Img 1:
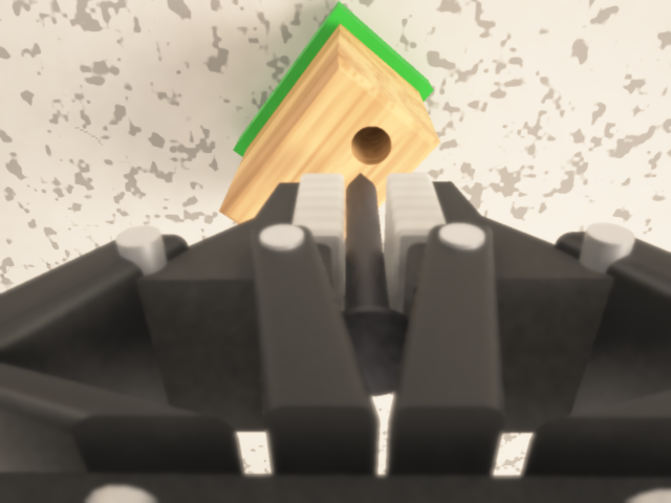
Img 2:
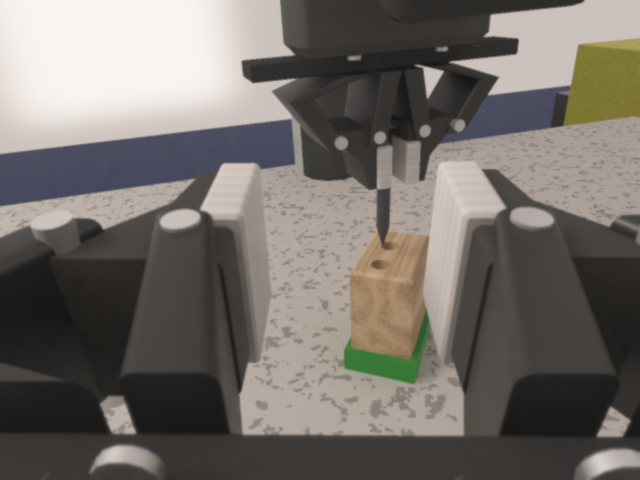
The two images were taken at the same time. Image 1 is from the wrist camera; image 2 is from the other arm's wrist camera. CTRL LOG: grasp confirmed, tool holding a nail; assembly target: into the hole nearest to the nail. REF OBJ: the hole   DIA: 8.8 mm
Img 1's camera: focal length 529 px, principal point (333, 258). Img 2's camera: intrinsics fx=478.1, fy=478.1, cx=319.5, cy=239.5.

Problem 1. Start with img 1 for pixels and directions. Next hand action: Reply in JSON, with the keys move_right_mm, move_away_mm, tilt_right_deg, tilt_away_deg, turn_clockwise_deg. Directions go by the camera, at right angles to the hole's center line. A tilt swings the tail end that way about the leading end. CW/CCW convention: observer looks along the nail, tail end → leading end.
{"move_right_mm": 2.8, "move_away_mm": -2.9, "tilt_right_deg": 0, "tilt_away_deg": 1, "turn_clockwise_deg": 0}
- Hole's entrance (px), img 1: (371, 145)
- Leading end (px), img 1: (360, 175)
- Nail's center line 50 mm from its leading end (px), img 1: (367, 326)
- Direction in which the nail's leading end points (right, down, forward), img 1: [0.03, -0.51, 0.86]
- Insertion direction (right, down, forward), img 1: [0.02, -0.53, 0.85]
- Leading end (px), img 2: (382, 244)
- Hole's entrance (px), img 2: (380, 264)
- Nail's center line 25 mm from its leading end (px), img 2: (383, 193)
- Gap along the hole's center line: 8.3 mm
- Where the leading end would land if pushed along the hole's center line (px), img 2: (382, 260)
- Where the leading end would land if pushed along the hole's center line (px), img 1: (359, 159)
